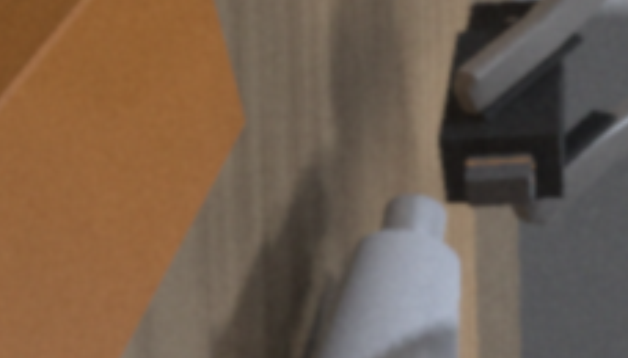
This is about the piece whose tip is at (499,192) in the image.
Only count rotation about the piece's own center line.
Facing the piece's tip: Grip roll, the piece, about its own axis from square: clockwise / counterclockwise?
Clockwise
